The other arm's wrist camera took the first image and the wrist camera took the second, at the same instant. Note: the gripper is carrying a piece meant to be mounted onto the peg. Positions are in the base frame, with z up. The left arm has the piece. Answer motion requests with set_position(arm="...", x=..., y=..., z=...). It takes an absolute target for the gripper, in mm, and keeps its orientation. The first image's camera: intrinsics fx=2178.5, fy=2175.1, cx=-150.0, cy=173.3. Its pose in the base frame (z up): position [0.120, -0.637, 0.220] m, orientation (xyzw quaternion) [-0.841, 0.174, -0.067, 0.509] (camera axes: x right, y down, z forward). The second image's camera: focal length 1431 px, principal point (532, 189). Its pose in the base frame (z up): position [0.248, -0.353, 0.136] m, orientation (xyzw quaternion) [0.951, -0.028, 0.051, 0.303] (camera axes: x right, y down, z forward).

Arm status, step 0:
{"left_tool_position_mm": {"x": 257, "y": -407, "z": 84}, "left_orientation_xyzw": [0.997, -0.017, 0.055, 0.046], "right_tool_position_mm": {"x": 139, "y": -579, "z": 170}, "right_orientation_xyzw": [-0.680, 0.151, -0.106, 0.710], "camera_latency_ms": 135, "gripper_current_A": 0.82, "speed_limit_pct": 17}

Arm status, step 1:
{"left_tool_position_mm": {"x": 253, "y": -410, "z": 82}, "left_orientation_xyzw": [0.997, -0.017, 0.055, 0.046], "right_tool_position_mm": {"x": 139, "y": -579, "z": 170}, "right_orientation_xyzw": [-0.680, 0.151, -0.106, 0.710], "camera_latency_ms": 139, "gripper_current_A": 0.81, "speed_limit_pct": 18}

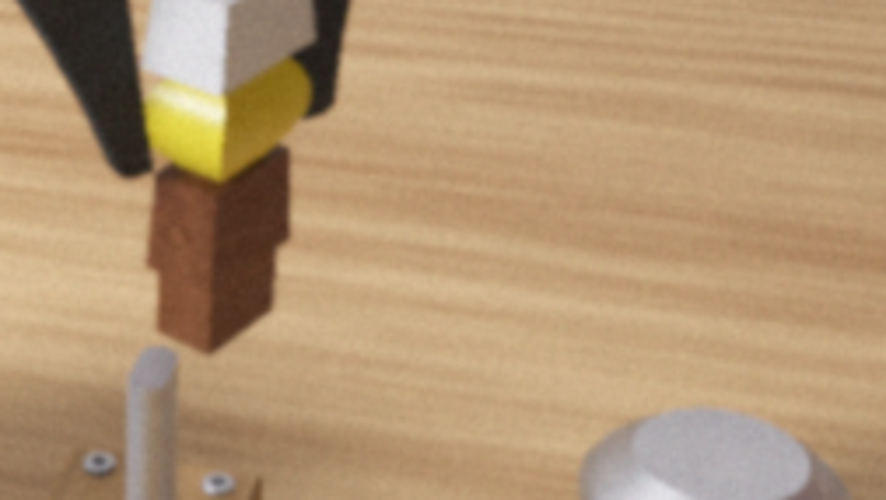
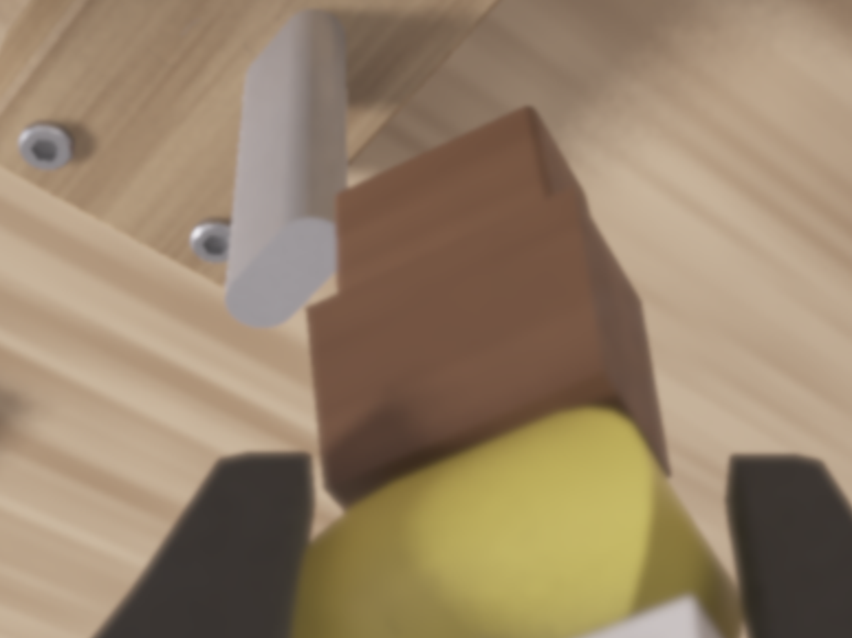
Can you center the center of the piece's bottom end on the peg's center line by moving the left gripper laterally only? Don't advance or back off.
set_position(arm="left", x=240, y=-416, z=82)

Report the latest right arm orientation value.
[-0.680, 0.151, -0.106, 0.710]

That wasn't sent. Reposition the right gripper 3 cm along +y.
set_position(arm="right", x=139, y=-549, z=170)
